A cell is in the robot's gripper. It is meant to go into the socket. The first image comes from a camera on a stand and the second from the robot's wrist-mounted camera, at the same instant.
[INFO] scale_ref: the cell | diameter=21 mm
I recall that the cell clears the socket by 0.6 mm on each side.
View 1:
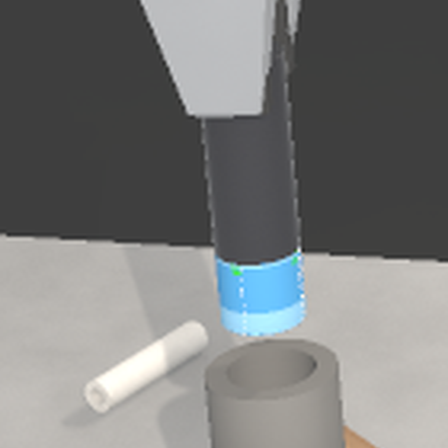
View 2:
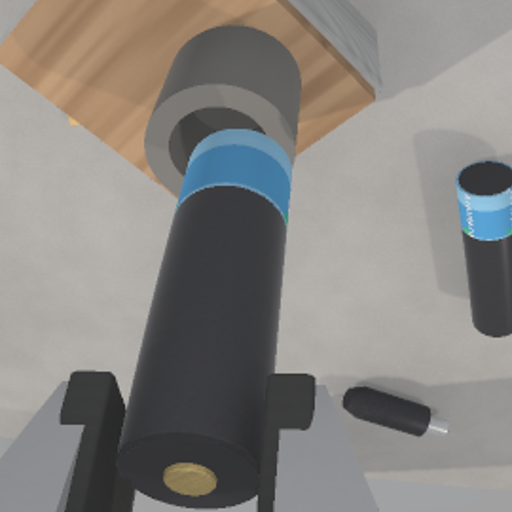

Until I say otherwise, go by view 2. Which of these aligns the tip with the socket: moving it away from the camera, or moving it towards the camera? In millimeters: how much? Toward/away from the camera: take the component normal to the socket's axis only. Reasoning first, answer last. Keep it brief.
View 2: tip at (240, 171), socket at (219, 150)
View 1: tip at (263, 317), socket at (271, 368)
Let g be the gap along the axis, d the offset away from view 2's camera, and s the offset to the right in view 2
s ≈ 5.2 mm
In view 2 it looks 3.2 mm out along the axis: 0.57 g + 0.82 d - 0.02 s = 3.2
In view 1 it looks 12.7 mm out along the axis: 0.89 g - 0.21 d + 0.4 s = 12.7
Solving: g = 11.1 mm, d = -3.7 mm
Answer: 3.7 mm away
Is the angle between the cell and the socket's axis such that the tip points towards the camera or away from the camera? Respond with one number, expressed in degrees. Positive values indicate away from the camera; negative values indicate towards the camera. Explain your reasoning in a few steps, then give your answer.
If it were straight, the cell would be seen about 36° from end-on
It's seen about 36° from end-on
Its rear end leans 36 - 36 = 0°
Answer: 0
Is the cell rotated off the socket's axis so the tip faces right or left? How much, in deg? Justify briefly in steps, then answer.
Tip at (240, 171)
50 mm back along its center line: (207, 362)
If it were straight, that would be at (208, 361)
The difference has a component of 1.0 px left
At about 6.51 px/mm, that's 1.0 / 6.51 = 0.2 mm
Its rear end leans asin(0.2 / 50) = 0° that way
Answer: 0°
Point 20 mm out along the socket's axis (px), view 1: (264, 295)
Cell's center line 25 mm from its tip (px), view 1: (255, 225)
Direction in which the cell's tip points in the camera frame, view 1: [0.03, 0.95, 0.32]
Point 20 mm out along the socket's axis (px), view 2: (206, 206)
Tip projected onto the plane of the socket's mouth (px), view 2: (245, 141)
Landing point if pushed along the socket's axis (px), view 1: (267, 357)
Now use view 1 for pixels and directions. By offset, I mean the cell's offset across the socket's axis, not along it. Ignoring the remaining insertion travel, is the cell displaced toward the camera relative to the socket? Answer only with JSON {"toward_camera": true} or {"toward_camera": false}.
{"toward_camera": false}
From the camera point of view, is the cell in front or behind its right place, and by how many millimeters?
Behind, 6.3 mm
